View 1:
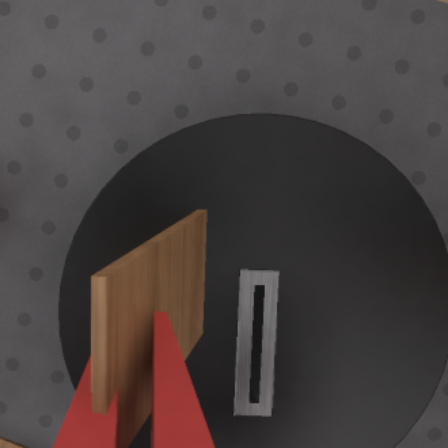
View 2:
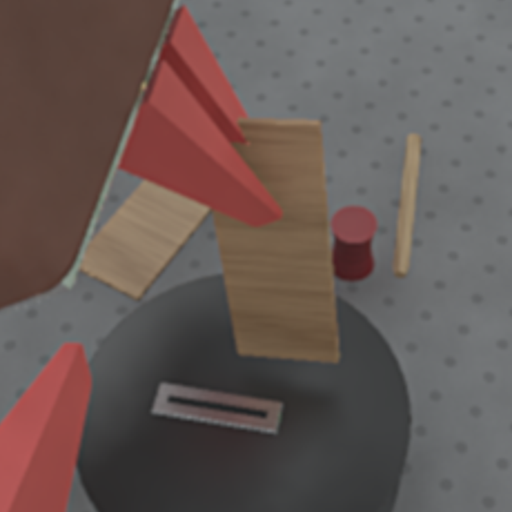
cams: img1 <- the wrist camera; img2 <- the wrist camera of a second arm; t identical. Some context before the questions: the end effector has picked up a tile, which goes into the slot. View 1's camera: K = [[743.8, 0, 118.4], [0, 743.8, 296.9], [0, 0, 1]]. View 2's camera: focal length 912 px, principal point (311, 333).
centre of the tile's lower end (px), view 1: (200, 272)
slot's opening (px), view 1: (256, 344)
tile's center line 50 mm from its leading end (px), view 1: (148, 328)
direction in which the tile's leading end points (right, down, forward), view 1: [0.28, -0.23, 0.93]
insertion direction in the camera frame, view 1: [0.03, -0.12, 0.99]
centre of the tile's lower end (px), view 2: (288, 356)
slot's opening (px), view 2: (217, 406)
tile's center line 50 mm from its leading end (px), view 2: (270, 217)
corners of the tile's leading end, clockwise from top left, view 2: (240, 349), (339, 357), (338, 363), (238, 354)
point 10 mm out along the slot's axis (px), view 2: (214, 391)
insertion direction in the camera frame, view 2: [0.00, 0.50, 0.86]
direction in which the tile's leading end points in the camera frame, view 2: [0.07, 0.72, 0.69]
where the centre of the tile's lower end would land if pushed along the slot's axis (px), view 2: (289, 370)
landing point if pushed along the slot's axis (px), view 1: (197, 269)
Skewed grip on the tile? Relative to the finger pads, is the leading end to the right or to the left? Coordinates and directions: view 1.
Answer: right
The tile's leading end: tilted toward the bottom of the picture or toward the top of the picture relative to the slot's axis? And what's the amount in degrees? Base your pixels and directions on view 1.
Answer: up, 7°
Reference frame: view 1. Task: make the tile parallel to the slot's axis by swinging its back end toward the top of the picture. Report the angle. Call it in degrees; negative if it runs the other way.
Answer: 7
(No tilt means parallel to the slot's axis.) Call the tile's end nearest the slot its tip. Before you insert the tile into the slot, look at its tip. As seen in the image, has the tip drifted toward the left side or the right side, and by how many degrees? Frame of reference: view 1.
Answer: The right side, 15 degrees
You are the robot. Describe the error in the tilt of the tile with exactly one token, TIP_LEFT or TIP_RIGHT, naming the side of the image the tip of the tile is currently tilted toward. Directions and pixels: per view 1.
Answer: TIP_RIGHT
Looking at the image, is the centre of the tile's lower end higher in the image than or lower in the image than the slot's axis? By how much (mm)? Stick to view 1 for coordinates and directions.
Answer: higher, 18.8 mm
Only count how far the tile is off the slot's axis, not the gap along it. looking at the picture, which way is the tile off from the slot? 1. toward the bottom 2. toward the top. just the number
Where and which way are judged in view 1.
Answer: 2
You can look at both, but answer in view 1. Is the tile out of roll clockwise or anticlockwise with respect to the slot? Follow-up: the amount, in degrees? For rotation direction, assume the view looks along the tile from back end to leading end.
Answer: 0°
